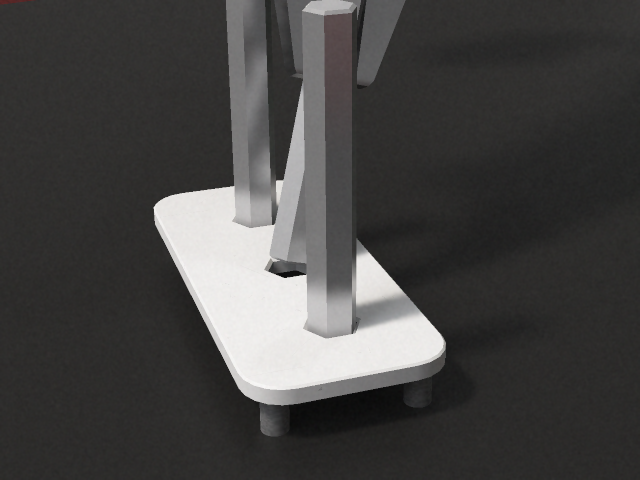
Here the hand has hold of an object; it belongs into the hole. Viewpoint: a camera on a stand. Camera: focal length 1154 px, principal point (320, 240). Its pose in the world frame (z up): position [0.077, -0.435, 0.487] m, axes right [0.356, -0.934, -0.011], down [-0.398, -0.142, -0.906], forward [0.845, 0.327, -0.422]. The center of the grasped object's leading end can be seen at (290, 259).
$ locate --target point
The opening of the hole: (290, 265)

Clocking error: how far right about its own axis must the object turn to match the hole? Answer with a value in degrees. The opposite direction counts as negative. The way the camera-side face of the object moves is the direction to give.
0

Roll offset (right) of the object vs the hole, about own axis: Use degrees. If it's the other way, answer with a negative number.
0

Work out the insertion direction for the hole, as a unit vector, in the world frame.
[0.00, 0.00, -1.00]

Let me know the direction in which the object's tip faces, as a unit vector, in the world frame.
[-0.31, 0.10, -0.95]

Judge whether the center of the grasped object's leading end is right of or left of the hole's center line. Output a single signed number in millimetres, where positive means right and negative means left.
0

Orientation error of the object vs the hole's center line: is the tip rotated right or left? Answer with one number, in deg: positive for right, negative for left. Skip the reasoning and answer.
-12

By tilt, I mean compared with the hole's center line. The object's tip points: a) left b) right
a

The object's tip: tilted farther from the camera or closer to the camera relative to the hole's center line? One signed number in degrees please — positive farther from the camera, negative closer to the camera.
-14

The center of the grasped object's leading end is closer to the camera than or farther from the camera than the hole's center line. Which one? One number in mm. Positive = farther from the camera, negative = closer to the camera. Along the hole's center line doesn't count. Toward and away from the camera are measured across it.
0
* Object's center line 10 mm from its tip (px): (300, 211)
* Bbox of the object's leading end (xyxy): [272, 254, 308, 265]
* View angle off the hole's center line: 64°
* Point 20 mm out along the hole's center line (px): (288, 171)
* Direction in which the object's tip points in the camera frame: [-0.19, 0.97, 0.17]
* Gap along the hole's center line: 1 mm
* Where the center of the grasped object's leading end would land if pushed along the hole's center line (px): (290, 265)
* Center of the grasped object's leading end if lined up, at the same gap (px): (290, 259)
